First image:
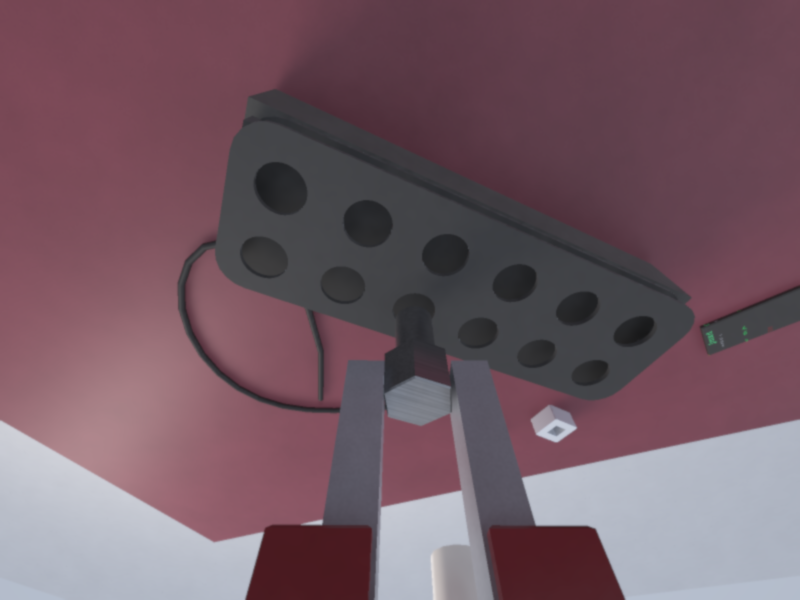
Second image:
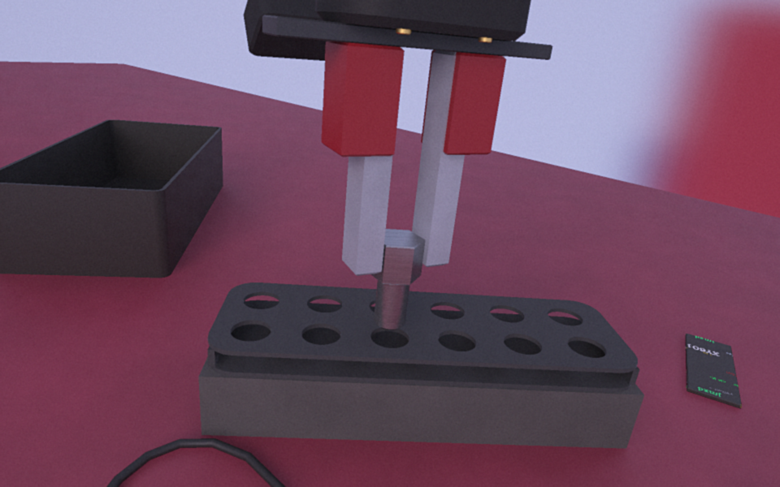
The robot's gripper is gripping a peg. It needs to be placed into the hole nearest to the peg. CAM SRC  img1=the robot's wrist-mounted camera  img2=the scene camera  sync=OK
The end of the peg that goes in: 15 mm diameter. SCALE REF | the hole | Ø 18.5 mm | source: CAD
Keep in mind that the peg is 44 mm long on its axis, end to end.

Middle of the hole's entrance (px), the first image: (413,310)
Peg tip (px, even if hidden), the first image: (413,317)
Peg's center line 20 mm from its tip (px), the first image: (415,350)
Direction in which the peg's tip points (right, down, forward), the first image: [0.00, -0.58, 0.81]
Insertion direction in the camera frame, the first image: [0.00, -0.58, 0.81]
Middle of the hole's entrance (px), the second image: (390,337)
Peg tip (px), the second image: (389,324)
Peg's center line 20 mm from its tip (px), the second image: (393,286)
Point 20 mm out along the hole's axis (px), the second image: (394,300)
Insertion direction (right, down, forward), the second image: [-0.09, 0.92, 0.37]
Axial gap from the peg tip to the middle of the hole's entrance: 6.5 mm
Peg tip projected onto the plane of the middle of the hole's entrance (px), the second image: (388,336)
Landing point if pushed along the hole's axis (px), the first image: (412,308)
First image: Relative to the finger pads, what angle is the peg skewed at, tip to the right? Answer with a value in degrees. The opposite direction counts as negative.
0
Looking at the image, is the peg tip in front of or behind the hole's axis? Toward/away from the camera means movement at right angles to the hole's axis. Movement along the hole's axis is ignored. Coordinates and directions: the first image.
In front
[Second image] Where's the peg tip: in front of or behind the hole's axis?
Behind
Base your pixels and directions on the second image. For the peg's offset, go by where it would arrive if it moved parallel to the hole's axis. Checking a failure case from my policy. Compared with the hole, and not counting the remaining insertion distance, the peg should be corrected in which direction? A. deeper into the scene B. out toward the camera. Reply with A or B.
B
